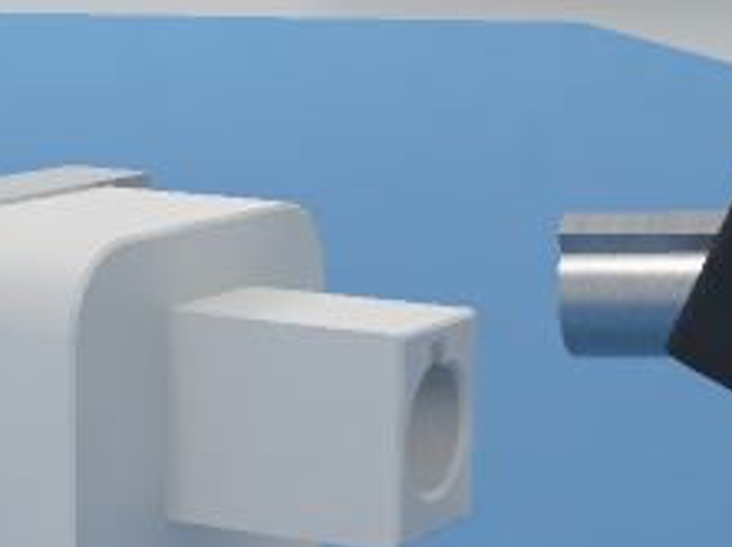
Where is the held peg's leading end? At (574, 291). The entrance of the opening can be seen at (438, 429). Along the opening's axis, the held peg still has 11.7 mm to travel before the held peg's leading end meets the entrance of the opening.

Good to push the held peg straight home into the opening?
No. Swing the held peg's tail end 6° toward the bottom of the picture and 8° nearer to the camera, pivoting on its leading end. Twist it 32° clockwise, as seen from its tail end. Move the held peg 12.6 mm toward the bottom of the picture and 2.3 mm further from the camera. Then push it straight in.
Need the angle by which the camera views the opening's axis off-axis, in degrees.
66
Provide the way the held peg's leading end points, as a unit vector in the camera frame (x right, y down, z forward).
[-0.96, -0.02, 0.29]
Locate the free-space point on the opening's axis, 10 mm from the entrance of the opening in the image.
(548, 443)
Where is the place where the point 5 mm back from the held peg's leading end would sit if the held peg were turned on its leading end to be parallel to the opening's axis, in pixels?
(631, 297)
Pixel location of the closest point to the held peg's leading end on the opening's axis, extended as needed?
(567, 445)
